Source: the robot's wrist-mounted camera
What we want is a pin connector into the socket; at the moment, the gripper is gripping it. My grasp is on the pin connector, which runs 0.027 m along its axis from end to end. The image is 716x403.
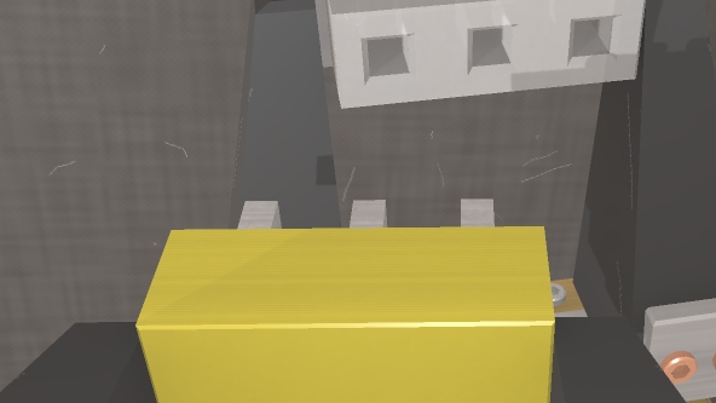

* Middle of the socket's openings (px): [493, 50]
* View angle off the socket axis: 31.5°
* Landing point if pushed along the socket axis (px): [358, 156]
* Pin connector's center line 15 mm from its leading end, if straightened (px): [388, 302]
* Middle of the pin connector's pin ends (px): [370, 213]
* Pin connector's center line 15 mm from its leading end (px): [360, 297]

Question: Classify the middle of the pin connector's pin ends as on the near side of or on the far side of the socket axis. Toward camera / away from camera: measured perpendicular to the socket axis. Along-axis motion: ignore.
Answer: Far side

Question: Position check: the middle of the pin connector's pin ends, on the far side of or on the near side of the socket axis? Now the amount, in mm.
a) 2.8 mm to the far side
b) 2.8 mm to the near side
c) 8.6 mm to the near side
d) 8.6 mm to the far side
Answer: d
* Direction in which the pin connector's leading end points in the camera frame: [-0.02, -0.63, 0.77]

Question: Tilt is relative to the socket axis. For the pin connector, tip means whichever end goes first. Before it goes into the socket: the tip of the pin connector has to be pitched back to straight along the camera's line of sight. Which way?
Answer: Toward the lens

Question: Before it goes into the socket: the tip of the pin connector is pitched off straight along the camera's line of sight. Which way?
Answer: Away from the lens

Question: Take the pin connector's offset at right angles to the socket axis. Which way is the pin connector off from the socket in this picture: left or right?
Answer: left

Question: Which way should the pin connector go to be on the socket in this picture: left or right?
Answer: right
